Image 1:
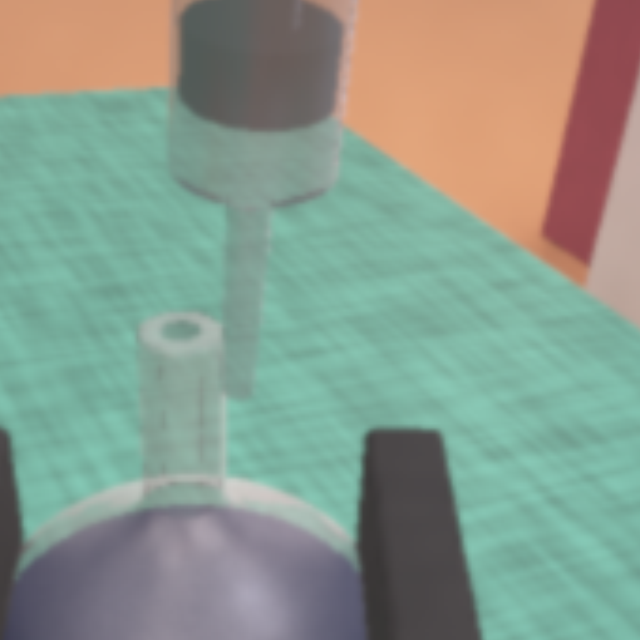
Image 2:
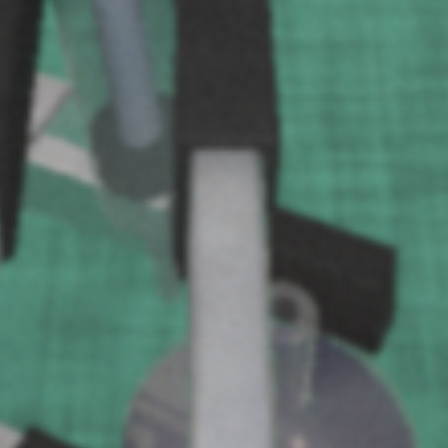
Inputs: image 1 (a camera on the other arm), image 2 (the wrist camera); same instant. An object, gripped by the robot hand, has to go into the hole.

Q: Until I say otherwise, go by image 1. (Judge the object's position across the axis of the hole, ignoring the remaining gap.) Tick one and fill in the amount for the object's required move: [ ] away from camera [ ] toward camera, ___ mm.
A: Away from camera, 15 mm

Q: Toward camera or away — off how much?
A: 15 mm toward the camera.

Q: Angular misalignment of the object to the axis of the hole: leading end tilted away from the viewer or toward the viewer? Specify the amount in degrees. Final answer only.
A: away, 6°

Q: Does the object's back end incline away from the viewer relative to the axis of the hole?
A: no

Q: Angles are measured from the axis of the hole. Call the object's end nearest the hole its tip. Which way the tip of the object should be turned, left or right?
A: It should be turned to the right.

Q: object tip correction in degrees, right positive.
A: 3

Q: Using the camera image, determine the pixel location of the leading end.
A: (236, 389)

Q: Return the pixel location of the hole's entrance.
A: (180, 330)

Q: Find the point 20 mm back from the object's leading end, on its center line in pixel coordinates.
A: (250, 198)

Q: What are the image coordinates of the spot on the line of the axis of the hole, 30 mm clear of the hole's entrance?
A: (172, 39)

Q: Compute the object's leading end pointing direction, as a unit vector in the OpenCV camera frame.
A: [-0.07, 0.78, 0.62]

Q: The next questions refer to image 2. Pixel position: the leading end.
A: (170, 294)

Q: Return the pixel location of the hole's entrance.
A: (284, 310)

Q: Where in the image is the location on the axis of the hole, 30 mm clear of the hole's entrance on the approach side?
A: (298, 171)

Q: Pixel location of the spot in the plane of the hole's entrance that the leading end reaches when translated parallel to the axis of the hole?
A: (170, 301)

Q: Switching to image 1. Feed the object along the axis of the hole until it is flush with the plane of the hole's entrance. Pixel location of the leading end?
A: (236, 405)
